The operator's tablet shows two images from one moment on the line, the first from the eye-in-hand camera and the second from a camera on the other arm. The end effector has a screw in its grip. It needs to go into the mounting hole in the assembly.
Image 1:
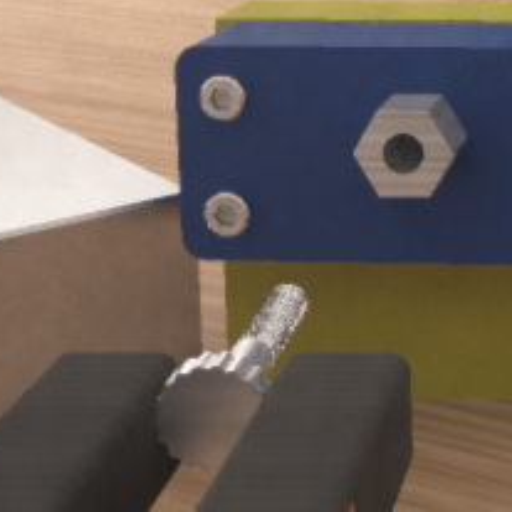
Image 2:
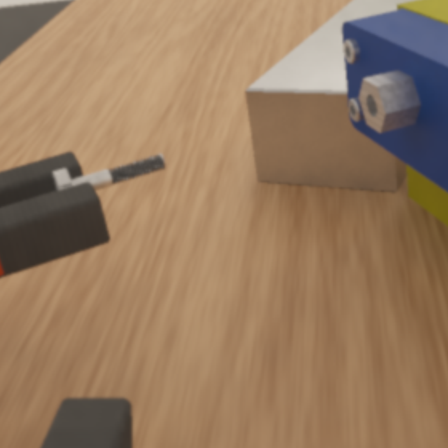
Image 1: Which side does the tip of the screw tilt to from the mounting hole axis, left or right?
left

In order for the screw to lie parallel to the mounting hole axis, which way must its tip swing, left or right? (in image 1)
right

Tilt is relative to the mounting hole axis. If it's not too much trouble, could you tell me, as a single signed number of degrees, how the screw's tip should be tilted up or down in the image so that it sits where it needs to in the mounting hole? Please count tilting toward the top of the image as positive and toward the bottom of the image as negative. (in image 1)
-2.0°

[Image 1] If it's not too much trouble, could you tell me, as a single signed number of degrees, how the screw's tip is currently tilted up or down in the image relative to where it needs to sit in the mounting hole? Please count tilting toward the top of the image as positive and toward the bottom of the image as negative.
+2.0°
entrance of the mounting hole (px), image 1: (403,153)
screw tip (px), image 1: (289,302)
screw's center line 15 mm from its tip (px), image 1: (225,397)
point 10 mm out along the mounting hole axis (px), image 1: (378,183)
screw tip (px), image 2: (163,161)
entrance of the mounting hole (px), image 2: (371,105)
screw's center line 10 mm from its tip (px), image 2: (106,178)
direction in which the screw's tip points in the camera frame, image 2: [0.92, -0.28, 0.27]
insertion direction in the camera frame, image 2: [0.94, -0.24, 0.25]
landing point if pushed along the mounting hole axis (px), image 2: (374,107)
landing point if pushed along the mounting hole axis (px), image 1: (411,154)

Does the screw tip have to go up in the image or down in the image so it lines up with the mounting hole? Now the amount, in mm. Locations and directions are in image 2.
up, 0.4 mm

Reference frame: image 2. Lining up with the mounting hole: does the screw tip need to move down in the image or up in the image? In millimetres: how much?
up, 0.4 mm
